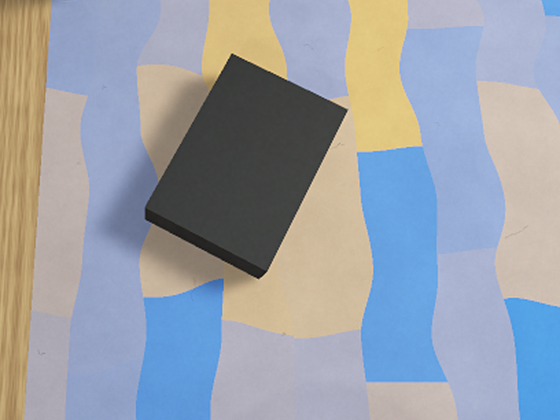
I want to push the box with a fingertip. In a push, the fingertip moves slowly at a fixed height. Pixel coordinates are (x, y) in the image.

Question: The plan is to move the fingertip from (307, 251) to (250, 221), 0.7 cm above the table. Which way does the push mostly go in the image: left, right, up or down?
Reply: left

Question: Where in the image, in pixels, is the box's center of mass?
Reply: (245, 165)

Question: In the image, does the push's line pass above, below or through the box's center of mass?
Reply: Below it

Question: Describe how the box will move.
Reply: It slides, and turns clockwise by about 20° (seen from above).
